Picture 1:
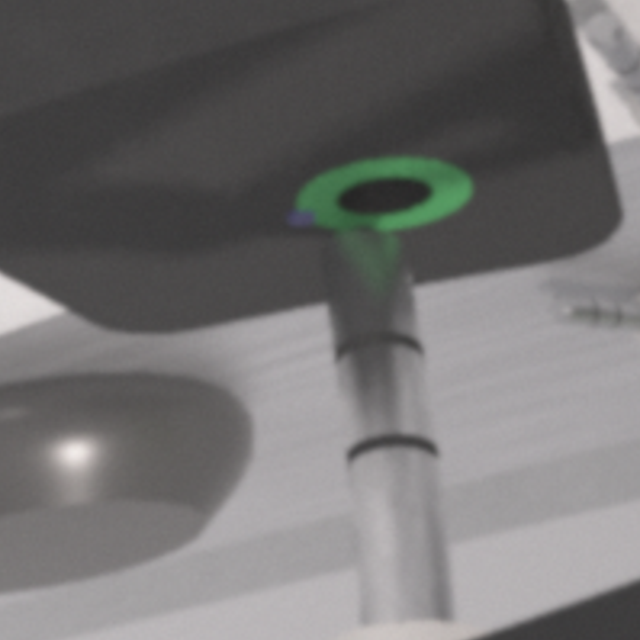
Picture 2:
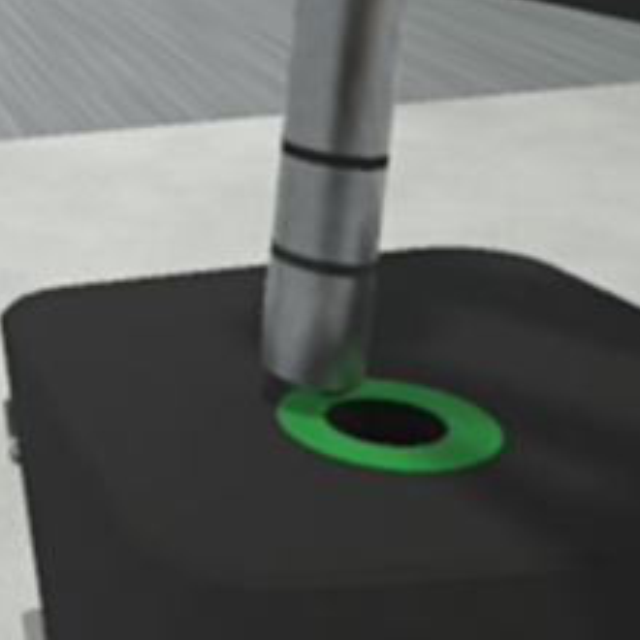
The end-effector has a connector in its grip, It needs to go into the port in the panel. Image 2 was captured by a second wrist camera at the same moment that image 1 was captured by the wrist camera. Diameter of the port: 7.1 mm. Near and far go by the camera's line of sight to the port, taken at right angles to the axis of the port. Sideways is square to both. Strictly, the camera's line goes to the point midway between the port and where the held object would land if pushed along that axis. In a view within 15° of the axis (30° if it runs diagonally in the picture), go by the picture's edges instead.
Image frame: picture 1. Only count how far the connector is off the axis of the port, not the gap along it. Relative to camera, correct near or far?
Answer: Near

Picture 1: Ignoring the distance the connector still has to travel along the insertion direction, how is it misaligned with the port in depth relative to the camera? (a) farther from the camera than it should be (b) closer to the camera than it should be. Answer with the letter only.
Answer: a

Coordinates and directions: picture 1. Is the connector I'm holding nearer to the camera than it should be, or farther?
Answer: It's farther than it should be.

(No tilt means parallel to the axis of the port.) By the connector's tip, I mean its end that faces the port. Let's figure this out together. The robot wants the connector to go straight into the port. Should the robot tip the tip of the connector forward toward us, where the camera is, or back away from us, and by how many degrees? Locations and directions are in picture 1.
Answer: Forward toward us, 11 degrees.

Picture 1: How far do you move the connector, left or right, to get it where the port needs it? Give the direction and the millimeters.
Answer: 2.3 mm right
